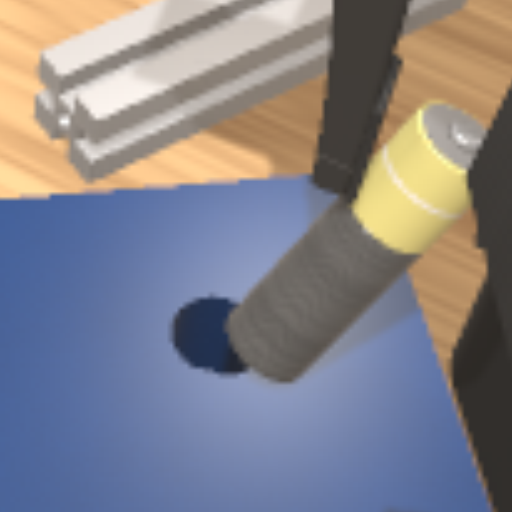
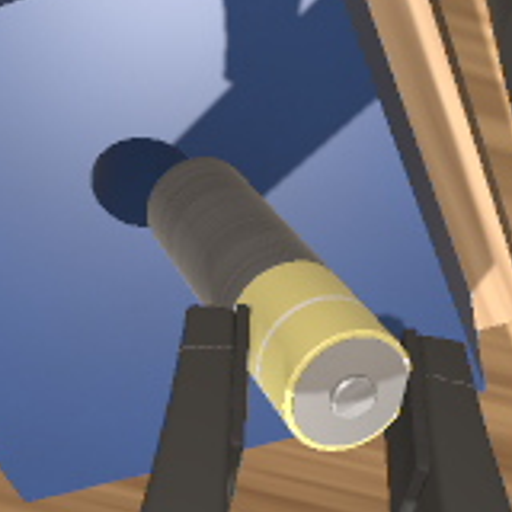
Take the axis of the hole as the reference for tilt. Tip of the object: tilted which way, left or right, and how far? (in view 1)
21° to the left

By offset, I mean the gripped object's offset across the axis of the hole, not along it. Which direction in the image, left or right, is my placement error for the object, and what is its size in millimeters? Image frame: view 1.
Right, 7 mm

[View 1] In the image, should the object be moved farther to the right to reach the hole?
No

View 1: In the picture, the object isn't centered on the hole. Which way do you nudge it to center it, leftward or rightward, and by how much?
Leftward, 7 mm

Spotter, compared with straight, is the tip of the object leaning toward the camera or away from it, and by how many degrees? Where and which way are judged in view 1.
Toward the camera, 14°

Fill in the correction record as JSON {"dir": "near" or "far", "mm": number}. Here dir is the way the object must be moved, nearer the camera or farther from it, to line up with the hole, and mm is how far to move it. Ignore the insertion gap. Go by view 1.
{"dir": "far", "mm": 1}
